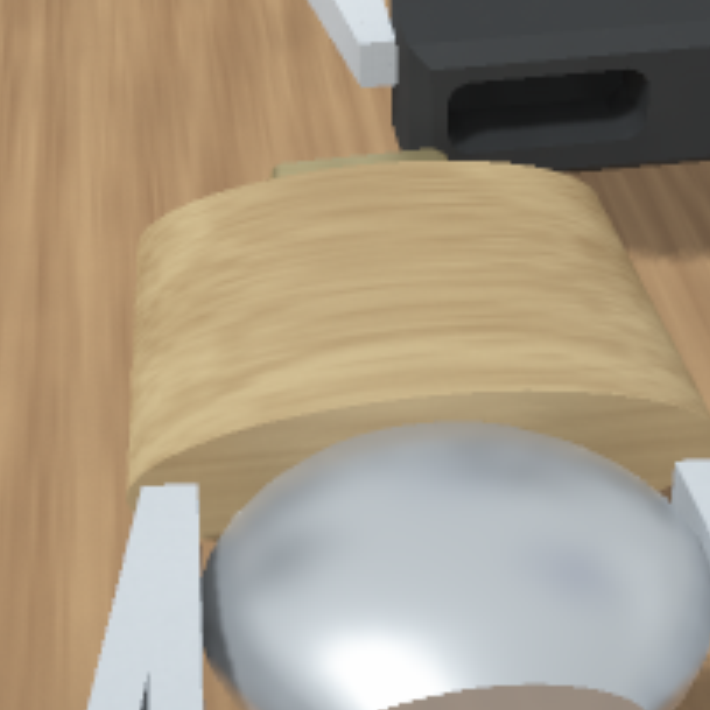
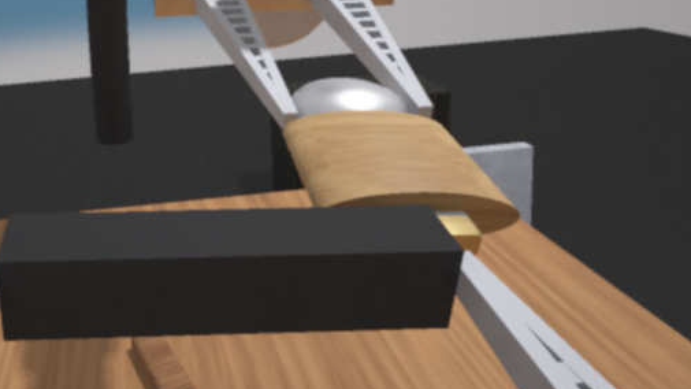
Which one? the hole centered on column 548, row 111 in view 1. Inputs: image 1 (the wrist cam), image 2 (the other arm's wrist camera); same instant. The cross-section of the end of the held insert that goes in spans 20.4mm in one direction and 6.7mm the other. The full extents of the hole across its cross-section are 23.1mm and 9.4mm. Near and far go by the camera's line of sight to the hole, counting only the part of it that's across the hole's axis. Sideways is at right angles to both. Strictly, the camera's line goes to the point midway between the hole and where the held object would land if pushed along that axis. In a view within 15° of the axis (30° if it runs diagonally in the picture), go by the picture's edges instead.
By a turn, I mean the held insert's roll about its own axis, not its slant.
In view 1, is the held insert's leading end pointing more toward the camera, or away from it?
away

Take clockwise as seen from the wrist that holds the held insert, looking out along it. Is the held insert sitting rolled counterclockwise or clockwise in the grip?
counterclockwise

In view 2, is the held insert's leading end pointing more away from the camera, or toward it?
toward

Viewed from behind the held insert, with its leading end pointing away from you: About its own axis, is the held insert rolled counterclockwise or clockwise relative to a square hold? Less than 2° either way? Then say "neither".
counterclockwise

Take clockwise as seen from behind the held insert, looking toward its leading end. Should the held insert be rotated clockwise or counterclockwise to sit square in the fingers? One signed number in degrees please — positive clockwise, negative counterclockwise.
4
